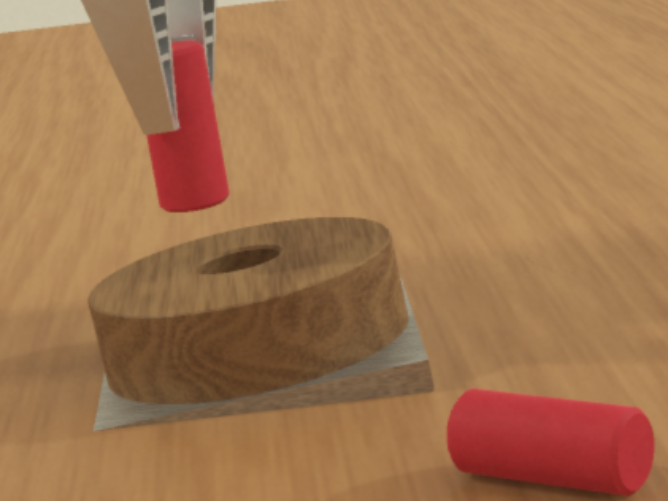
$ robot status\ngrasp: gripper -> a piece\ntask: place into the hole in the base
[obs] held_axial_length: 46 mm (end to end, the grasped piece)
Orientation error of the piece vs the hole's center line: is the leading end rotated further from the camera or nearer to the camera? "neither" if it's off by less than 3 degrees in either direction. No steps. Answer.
neither
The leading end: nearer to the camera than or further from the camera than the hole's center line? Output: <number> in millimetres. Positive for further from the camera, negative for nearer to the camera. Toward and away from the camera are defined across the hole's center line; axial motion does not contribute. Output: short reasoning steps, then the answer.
Leading end at (195, 203), hole at (237, 259)
Gap along the axis ≈ 22.5 mm
Pushed straight in, it lands at (212, 277)
Its miss has a component of 12.0 px nearer to the camera
Scale that way ≈ 0.81 px/mm
Offset = 12.0 / 0.81 = 14.8 mm
=> -14.8
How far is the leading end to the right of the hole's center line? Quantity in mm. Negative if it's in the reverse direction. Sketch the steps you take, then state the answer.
Leading end at (195, 203), hole at (237, 259)
Gap along the axis ≈ 22.5 mm
Pushed straight in, it lands at (212, 277)
Its miss has a component of 28.7 px to the left
Scale that way ≈ 3.39 px/mm
Offset = 28.7 / 3.39 = 8.5 mm
=> -8.5
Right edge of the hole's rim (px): (279, 249)
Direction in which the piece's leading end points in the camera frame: [0.17, 0.96, 0.22]
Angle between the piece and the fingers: 4 degrees
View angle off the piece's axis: 77 degrees
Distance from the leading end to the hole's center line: 17.0 mm
